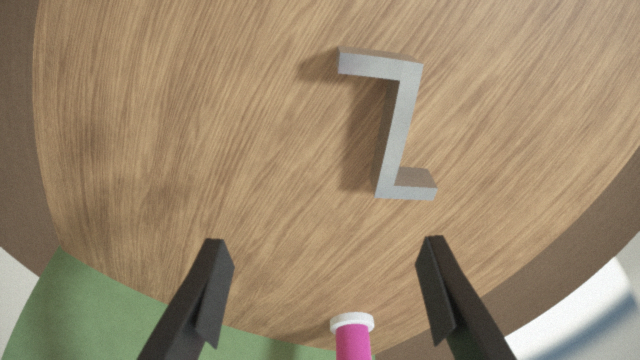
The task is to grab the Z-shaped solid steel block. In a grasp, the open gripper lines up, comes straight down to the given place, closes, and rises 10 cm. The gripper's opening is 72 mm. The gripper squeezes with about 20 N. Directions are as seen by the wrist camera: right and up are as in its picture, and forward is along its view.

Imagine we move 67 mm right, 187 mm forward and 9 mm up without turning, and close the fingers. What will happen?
A finger hits the Z-shaped solid steel block on the way in.

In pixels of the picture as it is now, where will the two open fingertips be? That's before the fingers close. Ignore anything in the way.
(351, 198) and (416, 196)

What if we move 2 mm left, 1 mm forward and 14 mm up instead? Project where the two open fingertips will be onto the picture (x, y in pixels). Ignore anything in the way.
(224, 216) and (415, 214)

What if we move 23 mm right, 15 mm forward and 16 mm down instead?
(294, 282) and (451, 273)

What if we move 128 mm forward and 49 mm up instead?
(278, 154) and (365, 153)

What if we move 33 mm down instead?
(236, 328) and (411, 326)
